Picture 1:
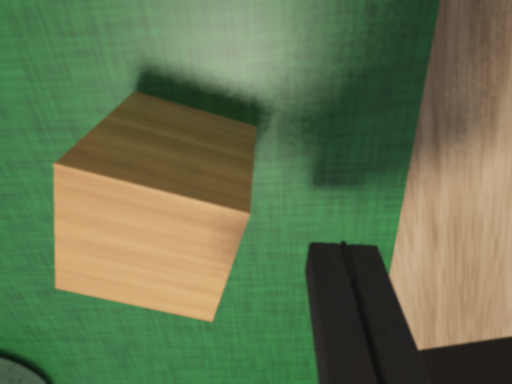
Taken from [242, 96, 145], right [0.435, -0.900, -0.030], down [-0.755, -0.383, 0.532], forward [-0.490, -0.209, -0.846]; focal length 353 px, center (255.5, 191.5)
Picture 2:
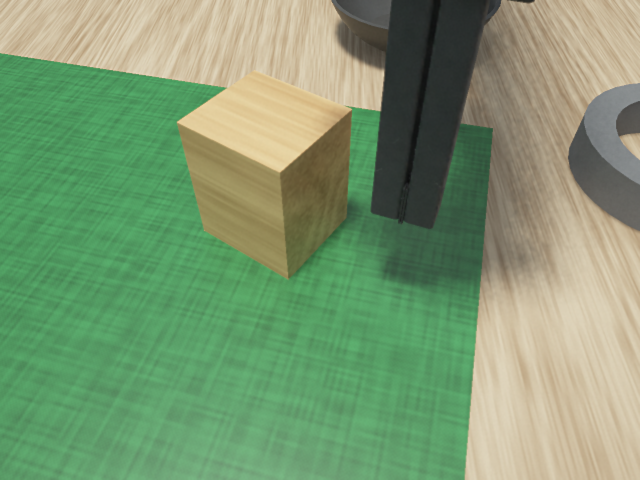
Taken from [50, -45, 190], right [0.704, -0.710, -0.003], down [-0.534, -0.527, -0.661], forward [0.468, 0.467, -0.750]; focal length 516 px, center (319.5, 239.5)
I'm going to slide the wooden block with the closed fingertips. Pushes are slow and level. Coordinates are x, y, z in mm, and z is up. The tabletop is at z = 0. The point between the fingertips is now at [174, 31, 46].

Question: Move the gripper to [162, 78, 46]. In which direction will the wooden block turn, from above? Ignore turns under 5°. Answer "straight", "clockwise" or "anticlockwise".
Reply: straight

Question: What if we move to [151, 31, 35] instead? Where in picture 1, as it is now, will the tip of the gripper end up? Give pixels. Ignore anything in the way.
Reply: [306, 274]

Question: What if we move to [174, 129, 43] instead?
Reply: [78, 144]

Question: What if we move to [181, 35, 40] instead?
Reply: [340, 229]

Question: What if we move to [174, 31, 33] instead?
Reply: [333, 233]

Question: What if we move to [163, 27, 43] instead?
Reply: [332, 273]

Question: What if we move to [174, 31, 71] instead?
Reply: [353, 312]

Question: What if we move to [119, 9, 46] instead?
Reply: [316, 352]
